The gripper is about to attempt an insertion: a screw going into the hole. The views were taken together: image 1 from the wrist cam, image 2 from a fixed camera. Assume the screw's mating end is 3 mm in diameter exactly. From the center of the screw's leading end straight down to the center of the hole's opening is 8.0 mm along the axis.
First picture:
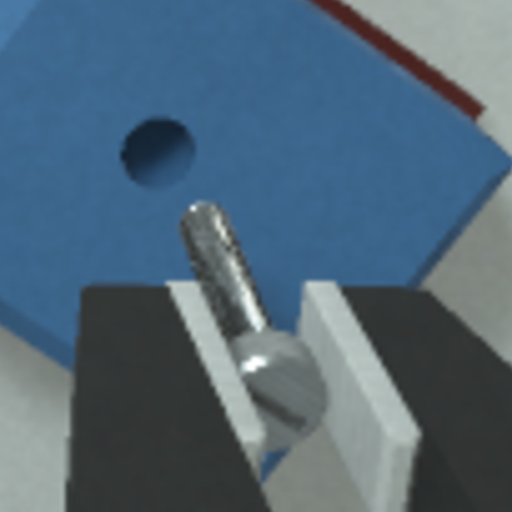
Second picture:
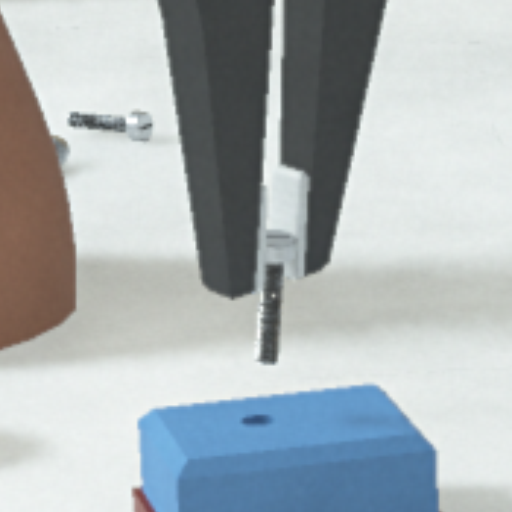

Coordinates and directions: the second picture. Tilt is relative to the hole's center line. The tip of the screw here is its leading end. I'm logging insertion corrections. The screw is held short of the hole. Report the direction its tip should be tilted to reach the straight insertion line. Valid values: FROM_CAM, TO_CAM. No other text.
TO_CAM

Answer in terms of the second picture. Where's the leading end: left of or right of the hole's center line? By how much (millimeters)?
1.5 mm right

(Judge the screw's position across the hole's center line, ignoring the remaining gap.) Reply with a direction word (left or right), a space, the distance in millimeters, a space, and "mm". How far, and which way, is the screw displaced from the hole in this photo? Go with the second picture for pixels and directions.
right 1.5 mm
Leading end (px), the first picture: (203, 223)
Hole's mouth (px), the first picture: (158, 153)
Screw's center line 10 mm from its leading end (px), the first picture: (242, 325)
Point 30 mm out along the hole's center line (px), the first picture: (305, 373)
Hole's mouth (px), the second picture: (258, 420)
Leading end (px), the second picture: (267, 360)
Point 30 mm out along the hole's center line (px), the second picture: (246, 192)
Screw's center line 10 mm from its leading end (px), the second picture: (271, 288)
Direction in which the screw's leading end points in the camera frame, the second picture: [-0.08, 0.91, 0.40]
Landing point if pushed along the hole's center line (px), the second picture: (270, 420)
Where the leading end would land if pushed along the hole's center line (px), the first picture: (170, 174)

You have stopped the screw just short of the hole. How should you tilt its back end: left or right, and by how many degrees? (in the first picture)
Right, 2°

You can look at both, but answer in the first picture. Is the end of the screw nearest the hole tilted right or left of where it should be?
right
